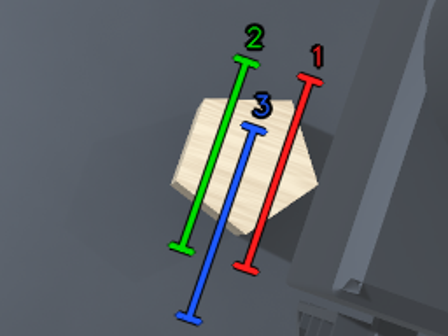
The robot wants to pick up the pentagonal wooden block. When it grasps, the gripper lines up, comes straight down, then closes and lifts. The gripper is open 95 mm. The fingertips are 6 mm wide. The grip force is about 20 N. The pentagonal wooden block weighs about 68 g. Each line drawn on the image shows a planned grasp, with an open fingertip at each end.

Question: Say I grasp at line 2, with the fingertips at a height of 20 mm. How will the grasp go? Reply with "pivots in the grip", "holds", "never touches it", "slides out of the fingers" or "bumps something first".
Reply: holds
